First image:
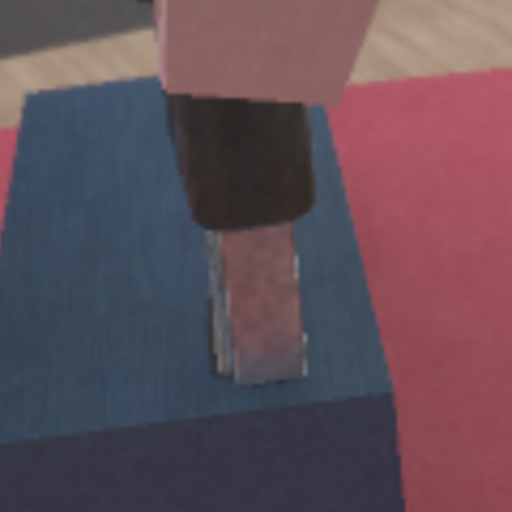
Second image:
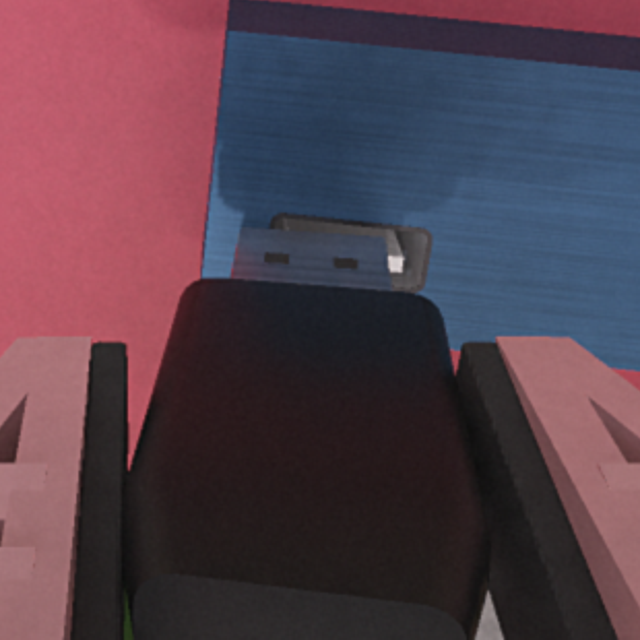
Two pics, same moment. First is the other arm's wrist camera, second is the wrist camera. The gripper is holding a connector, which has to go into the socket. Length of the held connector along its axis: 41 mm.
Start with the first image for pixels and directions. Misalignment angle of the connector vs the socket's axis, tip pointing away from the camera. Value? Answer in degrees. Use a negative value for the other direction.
5.2

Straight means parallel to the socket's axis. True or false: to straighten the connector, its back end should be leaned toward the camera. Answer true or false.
false

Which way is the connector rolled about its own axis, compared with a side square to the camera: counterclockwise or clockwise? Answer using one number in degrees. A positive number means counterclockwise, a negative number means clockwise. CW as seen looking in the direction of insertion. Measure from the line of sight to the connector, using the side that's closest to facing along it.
4.9

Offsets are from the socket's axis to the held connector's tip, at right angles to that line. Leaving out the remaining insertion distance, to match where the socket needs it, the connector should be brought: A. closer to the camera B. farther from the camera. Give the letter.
B

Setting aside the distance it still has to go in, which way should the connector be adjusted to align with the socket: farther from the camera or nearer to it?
Farther

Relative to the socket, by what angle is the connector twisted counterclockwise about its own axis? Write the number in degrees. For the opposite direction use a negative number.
4.8

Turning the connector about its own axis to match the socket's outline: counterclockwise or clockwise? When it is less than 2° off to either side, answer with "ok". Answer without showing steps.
Clockwise
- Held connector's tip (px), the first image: (259, 339)
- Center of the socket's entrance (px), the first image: (254, 330)
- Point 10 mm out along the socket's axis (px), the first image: (237, 186)
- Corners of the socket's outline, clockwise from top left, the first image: (212, 298), (287, 288), (299, 365), (218, 375)
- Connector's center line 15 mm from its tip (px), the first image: (234, 123)
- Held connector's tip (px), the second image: (311, 255)
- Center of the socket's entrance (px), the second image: (347, 253)
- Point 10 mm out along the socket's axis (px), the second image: (362, 312)
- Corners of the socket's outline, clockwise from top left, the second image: (276, 217), (428, 233), (418, 289), (269, 272)
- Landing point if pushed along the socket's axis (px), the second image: (310, 251)
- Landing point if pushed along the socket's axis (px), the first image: (260, 349)

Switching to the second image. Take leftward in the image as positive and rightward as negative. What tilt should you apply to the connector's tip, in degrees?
5.0°

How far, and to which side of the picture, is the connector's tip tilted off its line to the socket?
5.0° to the right
